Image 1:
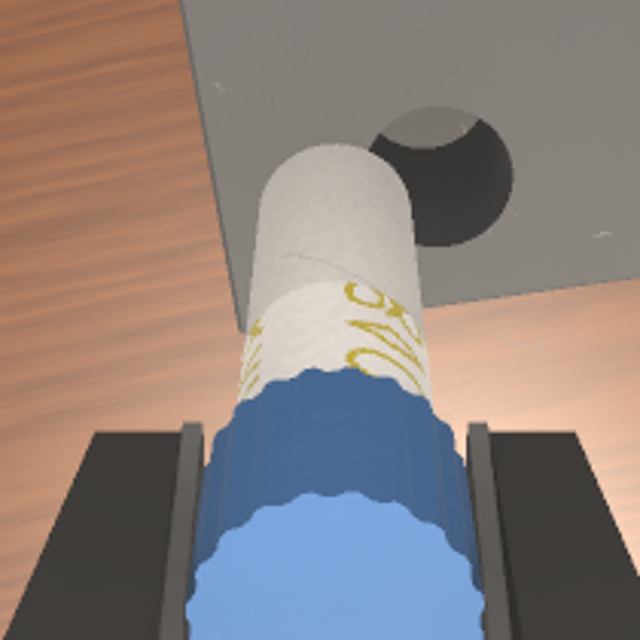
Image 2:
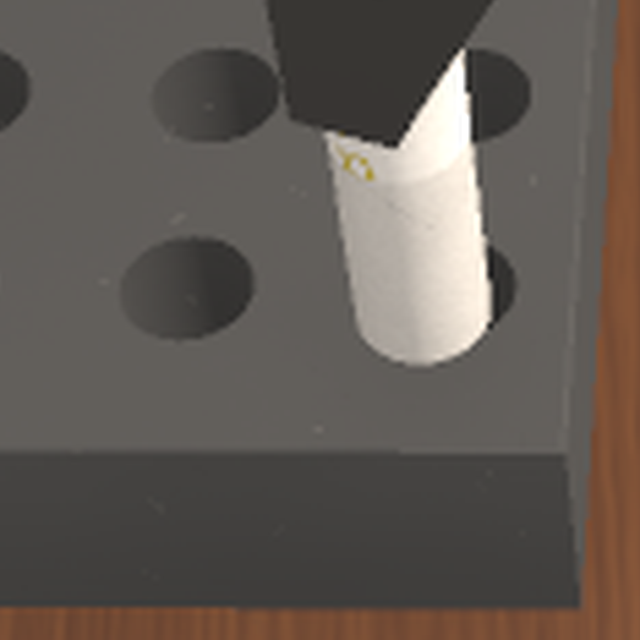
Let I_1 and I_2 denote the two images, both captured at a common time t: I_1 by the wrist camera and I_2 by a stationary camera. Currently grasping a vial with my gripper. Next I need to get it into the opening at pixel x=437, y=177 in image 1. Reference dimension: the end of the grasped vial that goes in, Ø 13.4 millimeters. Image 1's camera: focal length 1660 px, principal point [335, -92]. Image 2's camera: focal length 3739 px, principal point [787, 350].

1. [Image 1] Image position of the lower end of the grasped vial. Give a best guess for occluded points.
[335, 210]
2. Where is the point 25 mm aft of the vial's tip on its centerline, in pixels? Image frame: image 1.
[335, 348]
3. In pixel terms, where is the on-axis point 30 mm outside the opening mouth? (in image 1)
[461, 333]
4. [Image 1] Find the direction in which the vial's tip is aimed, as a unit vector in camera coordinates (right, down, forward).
[0.00, -0.23, 0.97]
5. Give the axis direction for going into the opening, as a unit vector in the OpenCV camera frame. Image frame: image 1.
[0.00, -0.23, 0.97]
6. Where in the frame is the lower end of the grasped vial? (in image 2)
[424, 317]
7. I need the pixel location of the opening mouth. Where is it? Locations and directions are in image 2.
[448, 288]
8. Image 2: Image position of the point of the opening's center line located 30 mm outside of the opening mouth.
[422, 89]
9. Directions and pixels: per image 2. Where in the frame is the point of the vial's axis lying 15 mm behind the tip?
[410, 218]
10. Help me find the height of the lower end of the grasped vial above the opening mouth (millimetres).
6.9
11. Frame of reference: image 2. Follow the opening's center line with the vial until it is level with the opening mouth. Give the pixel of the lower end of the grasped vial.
[430, 360]
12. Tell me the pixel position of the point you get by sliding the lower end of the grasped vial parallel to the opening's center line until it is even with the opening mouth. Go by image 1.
[335, 180]
